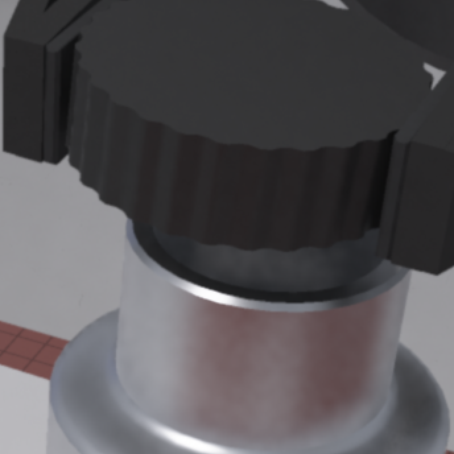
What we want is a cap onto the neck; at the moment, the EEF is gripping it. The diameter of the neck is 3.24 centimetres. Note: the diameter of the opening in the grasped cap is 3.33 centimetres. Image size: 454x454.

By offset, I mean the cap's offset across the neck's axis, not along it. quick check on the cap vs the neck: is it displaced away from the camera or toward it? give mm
toward the camera, 3 mm

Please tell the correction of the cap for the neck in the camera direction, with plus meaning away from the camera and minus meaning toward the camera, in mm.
+3 mm

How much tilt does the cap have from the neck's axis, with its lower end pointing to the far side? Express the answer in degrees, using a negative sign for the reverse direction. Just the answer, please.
1

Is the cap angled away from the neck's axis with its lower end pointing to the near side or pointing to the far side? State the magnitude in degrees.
1 degree to the far side

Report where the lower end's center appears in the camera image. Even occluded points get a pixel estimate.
(237, 158)

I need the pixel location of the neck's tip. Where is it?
(270, 229)

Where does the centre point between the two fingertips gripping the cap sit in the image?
(214, 152)

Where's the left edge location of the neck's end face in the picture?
(133, 214)

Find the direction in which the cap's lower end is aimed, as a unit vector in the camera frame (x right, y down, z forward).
[-0.07, 0.77, 0.63]

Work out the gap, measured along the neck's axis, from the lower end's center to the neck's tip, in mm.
10

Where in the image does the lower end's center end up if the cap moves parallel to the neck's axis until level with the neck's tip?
(228, 238)

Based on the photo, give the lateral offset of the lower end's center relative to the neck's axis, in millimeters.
5
